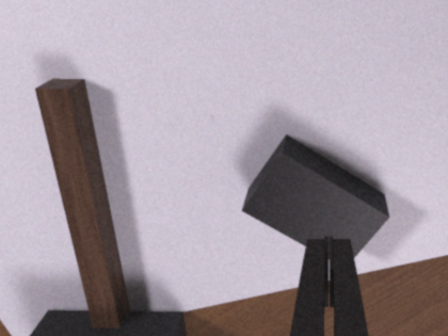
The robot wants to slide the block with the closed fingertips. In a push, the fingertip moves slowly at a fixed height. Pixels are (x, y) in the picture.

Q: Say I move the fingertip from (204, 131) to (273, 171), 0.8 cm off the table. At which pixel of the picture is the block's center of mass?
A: (316, 202)

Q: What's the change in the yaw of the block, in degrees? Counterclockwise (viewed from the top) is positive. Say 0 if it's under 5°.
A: 0
